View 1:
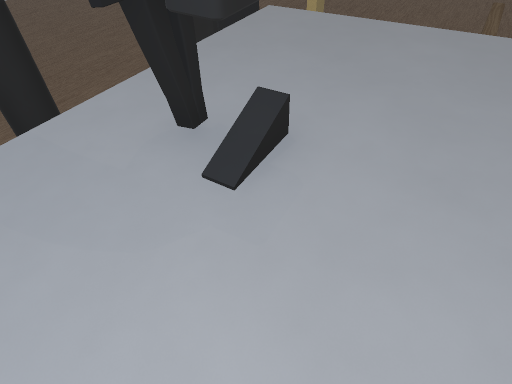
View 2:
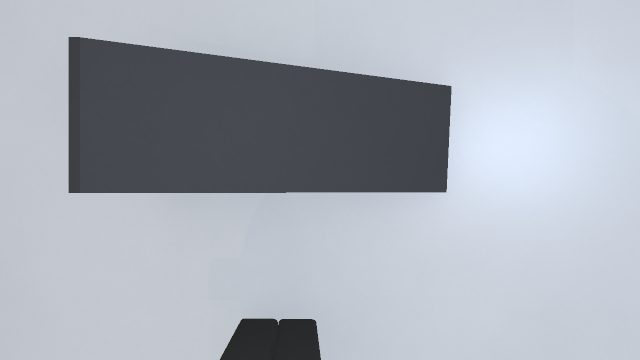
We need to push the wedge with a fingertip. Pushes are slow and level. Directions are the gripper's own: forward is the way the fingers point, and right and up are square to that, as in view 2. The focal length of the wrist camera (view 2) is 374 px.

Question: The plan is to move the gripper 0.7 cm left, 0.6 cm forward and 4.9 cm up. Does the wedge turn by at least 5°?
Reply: No.

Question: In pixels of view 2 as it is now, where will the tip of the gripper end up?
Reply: (252, 150)

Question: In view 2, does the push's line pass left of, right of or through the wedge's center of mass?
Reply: Through it
